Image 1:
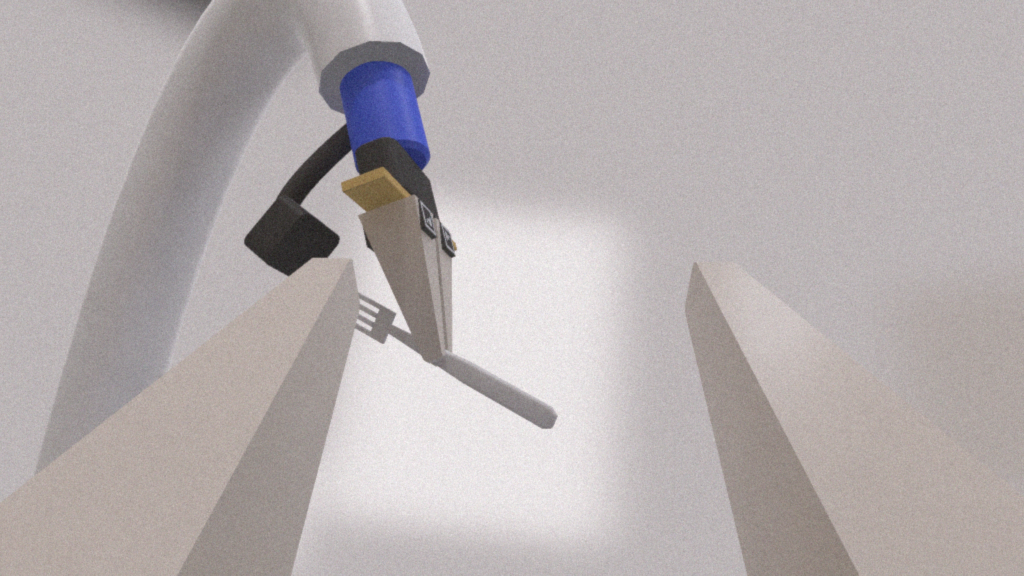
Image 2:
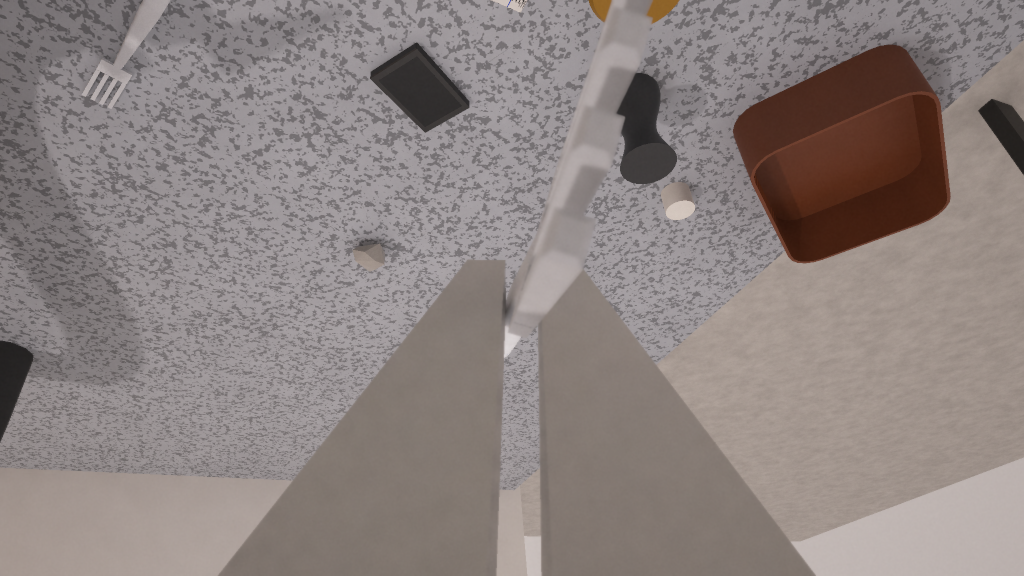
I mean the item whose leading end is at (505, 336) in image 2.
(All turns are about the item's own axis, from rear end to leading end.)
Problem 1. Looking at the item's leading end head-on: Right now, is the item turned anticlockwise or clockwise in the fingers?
anticlockwise
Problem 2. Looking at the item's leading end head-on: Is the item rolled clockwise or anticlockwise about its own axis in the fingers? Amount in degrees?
anticlockwise, 16°
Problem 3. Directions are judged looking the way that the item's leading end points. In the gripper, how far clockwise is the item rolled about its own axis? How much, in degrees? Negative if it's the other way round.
16
